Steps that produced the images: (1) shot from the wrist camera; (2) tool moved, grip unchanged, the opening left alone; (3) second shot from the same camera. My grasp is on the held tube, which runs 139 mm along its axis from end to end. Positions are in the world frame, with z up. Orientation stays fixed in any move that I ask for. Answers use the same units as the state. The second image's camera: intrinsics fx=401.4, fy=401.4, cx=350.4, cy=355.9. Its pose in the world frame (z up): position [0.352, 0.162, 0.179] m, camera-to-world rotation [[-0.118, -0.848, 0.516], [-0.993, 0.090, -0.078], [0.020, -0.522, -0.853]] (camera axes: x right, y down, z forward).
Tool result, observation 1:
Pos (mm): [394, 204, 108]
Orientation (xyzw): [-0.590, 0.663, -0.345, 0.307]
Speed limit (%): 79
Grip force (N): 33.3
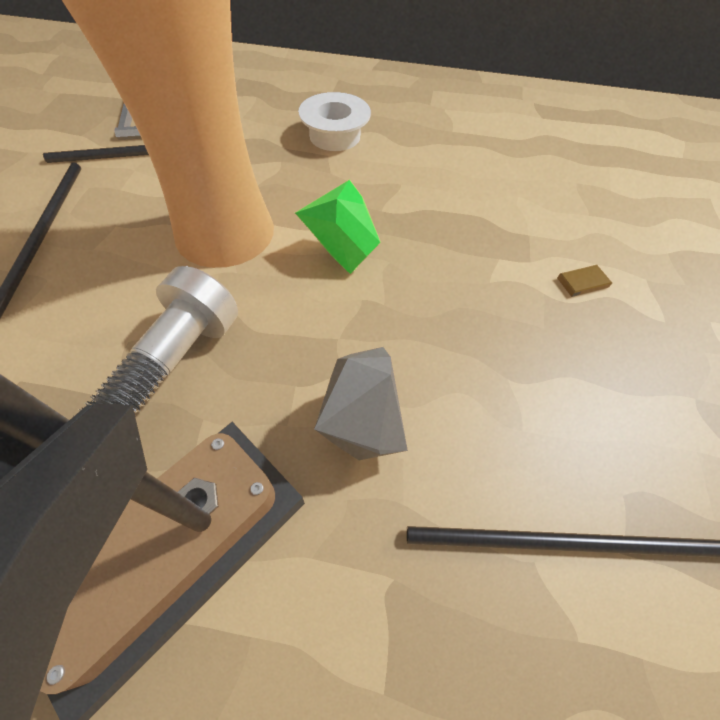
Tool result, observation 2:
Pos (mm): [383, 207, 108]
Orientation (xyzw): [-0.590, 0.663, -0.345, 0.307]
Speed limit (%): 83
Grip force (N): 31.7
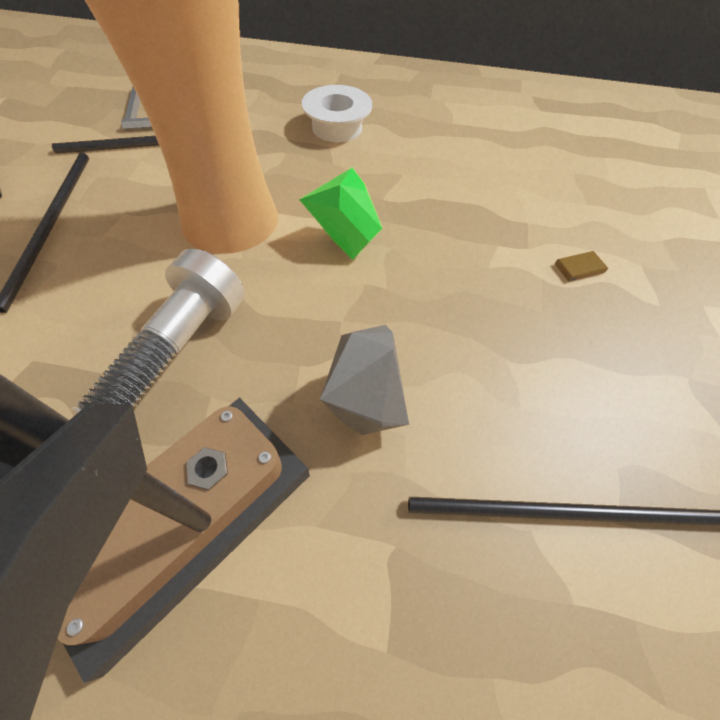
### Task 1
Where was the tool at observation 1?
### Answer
[394, 204, 108]
